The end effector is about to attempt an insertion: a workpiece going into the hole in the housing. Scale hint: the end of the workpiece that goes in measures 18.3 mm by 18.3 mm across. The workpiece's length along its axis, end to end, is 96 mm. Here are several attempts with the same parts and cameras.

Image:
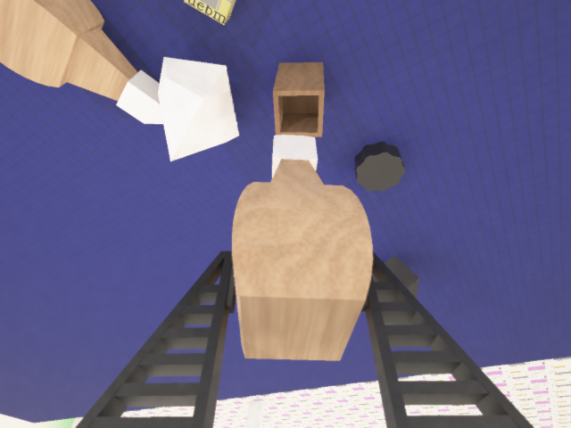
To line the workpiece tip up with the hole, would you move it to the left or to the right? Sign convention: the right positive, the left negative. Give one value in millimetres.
2
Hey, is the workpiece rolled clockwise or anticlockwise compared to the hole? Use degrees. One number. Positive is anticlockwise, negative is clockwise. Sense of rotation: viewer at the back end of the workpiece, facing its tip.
-5
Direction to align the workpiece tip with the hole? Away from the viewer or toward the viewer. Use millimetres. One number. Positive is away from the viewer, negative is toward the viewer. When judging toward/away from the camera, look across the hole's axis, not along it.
-4
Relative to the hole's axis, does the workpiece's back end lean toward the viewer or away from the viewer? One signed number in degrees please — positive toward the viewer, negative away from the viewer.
0
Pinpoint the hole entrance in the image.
(298, 114)

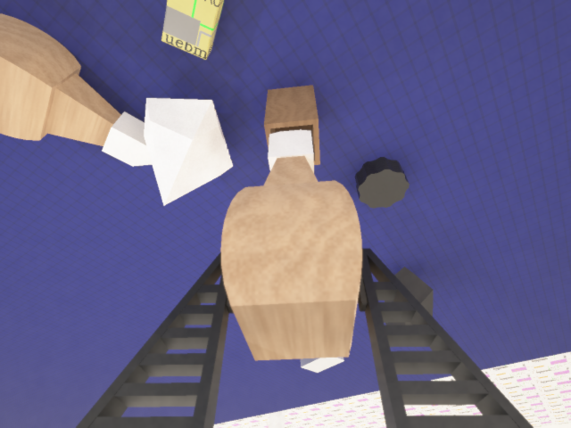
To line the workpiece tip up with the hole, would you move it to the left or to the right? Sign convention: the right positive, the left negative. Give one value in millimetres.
1
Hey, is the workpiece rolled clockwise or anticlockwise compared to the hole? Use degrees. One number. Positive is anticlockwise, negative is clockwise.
-1
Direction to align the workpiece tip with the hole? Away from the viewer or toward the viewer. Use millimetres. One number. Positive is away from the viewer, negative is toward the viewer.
6
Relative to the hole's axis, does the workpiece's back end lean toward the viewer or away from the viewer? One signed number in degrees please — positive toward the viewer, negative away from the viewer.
-2
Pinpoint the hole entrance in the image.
(293, 145)

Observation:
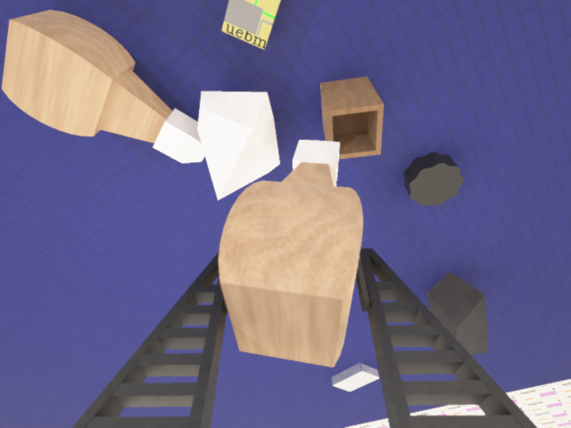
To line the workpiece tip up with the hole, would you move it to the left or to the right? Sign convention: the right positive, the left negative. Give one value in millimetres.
18
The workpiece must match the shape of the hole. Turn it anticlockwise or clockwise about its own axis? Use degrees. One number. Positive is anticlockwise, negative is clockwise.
6
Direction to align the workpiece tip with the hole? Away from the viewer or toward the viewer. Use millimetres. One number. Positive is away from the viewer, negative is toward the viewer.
-1
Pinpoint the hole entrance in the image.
(354, 133)

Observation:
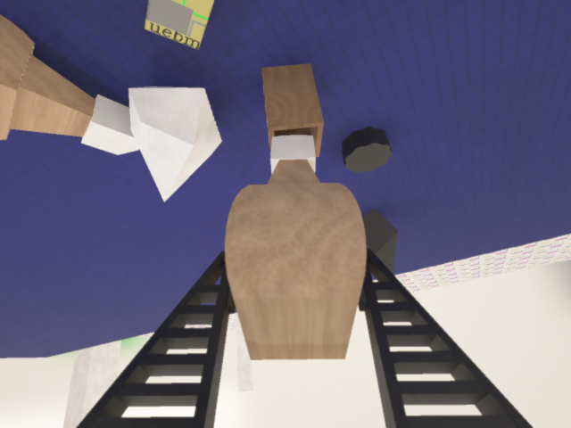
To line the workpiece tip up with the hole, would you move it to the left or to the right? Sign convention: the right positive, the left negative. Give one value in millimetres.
2
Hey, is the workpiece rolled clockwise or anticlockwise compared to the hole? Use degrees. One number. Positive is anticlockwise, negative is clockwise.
0
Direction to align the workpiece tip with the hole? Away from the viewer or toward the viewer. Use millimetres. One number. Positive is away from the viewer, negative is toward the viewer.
4
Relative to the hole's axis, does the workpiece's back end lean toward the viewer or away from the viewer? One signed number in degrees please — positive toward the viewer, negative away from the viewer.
20
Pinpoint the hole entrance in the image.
(295, 143)

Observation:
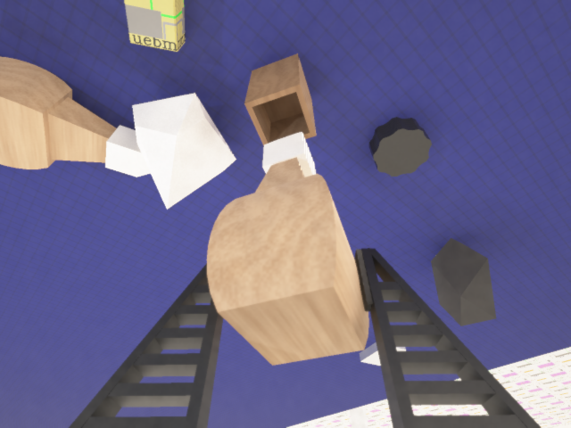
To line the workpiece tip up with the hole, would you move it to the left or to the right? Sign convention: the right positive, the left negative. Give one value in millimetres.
-4
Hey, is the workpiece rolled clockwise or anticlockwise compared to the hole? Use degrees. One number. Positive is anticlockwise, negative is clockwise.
1
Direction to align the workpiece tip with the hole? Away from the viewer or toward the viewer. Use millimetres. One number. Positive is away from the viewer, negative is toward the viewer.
-12
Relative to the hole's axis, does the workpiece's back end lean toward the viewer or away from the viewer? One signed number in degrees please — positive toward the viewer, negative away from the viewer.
0
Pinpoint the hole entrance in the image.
(281, 120)

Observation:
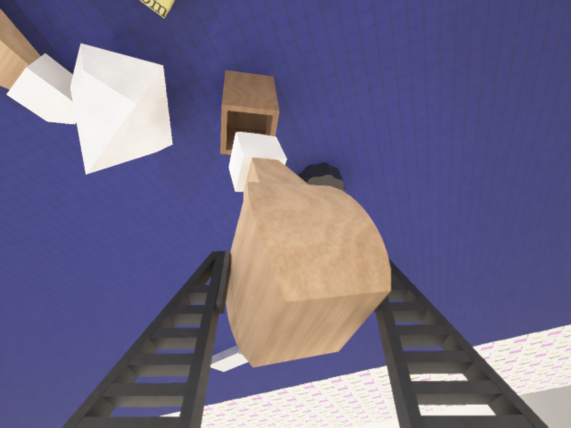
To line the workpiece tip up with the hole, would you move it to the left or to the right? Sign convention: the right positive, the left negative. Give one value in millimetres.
0
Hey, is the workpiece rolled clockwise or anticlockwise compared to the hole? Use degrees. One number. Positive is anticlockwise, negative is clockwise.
-7
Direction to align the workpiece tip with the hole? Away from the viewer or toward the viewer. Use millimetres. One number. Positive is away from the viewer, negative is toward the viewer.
-2
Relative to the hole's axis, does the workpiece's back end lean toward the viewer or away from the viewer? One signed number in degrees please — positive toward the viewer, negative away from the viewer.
-1
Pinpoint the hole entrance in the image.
(248, 133)

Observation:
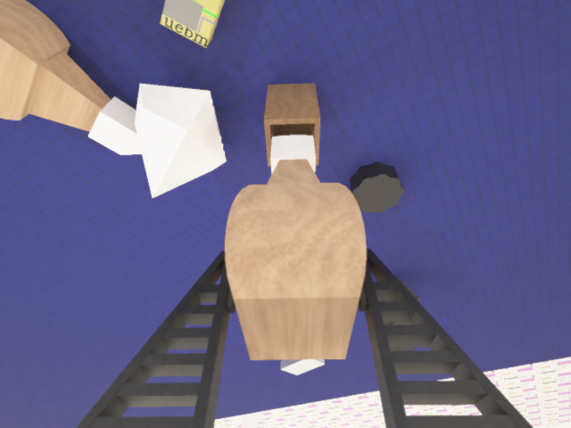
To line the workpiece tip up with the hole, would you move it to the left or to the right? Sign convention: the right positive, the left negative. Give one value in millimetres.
0
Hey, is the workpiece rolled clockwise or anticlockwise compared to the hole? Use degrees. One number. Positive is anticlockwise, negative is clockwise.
0
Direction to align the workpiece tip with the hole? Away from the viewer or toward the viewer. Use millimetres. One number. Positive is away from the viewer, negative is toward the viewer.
0
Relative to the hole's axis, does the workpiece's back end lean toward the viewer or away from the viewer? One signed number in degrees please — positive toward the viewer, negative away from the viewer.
0
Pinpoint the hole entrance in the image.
(292, 143)

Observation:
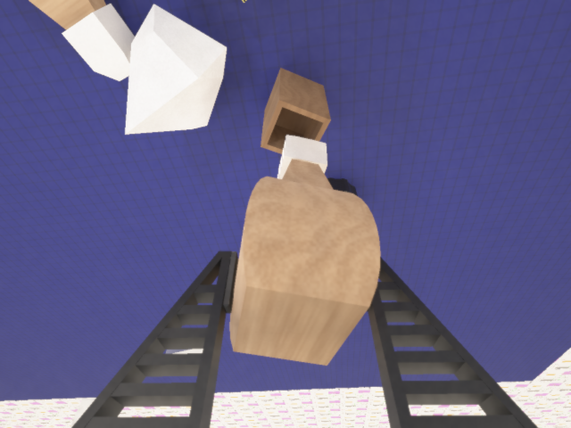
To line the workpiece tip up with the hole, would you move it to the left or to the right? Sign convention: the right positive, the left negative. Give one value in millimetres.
-3
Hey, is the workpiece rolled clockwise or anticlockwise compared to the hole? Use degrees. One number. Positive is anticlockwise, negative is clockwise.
11
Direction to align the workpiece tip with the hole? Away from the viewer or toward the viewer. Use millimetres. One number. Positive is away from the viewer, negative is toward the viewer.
-6
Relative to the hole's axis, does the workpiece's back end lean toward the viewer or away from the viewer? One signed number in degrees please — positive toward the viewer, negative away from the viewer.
1
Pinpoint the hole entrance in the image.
(294, 133)
